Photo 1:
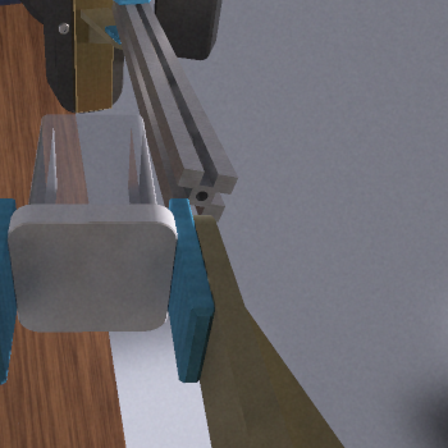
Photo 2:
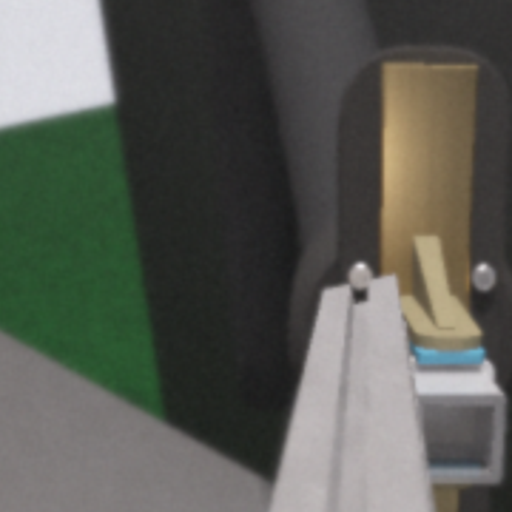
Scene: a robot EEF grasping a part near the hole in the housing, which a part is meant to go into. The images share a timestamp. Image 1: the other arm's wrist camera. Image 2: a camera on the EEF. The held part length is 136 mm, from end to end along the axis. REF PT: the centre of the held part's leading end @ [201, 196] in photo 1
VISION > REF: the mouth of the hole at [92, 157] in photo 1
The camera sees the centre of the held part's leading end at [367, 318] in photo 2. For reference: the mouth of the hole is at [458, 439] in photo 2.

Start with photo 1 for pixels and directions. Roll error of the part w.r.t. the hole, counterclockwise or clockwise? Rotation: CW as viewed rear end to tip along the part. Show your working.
Across its tip, its midline runs from [175, 191] to [228, 200]
Matched to the hole, that would run from [174, 197] to [229, 195]
So it's rolled about 13° counterclockwise
Answer: counterclockwise

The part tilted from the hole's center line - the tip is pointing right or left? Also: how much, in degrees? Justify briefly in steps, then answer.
Tip at [201, 196]
50 mm back along its center line: [159, 84]
If it were straight, that would be at [168, 74]
The difference has a component of 10.0 px left
At about 3.92 px/mm, that's 10.0 / 3.92 = 2.6 mm
Its rear end leans asin(2.6 / 50) = 3° that way, so its tip points right
Answer: right, 3°

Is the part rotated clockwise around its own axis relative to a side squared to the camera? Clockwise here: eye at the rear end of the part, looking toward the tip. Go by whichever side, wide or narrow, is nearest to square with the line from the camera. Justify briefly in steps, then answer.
Across its tip, its midline runs from [175, 191] to [228, 200]
Square to the camera, that would run from [175, 205] to [229, 186]
So it's rolled about 36° counterclockwise
Answer: no

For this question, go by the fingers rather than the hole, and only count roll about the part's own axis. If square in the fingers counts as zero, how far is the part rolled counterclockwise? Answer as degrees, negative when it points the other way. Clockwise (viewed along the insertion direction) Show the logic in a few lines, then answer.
Across its tip, its midline runs from [175, 191] to [228, 200]
Square in the fingers, that would run from [174, 197] to [229, 195]
So it's rolled about 13° counterclockwise
Answer: 13

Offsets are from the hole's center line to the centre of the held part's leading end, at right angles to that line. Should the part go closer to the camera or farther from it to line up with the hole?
Closer

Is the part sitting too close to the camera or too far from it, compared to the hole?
Too far

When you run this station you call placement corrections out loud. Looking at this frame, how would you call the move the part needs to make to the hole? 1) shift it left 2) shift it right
1

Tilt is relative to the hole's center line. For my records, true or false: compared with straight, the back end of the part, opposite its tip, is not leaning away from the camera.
False

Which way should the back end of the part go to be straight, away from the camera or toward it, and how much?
Toward the camera, 2 degrees.

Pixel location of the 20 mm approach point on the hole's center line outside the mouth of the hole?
[92, 93]

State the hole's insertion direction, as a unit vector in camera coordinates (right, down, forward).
[0.02, 0.60, -0.80]

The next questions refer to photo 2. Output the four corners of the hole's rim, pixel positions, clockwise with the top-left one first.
[424, 404], [494, 404], [491, 473], [422, 473]

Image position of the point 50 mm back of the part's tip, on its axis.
[365, 409]

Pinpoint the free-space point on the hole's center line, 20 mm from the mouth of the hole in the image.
[476, 474]

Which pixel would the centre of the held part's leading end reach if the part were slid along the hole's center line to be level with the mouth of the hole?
[364, 309]

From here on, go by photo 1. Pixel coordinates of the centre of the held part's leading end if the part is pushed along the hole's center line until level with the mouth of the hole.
[211, 231]
